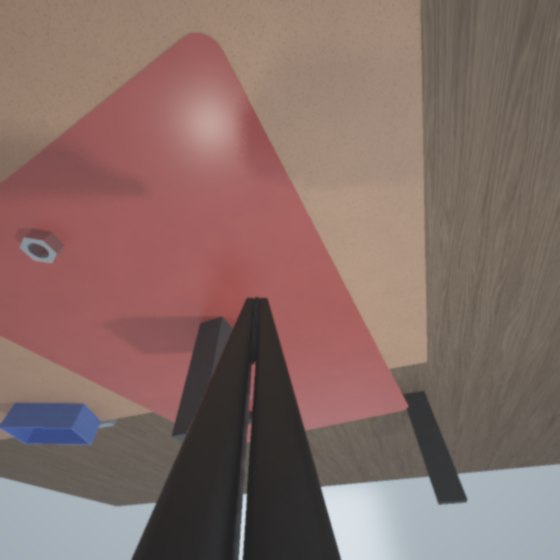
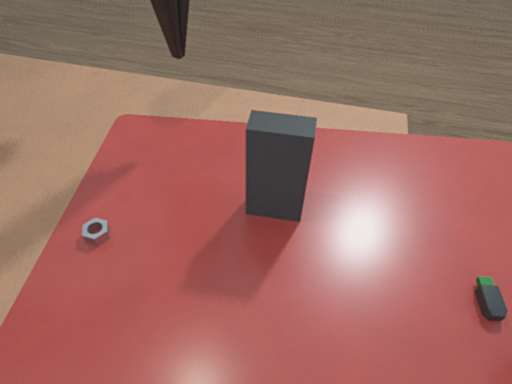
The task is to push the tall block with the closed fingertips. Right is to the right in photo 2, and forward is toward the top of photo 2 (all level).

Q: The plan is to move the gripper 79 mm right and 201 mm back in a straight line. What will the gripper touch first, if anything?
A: Nothing
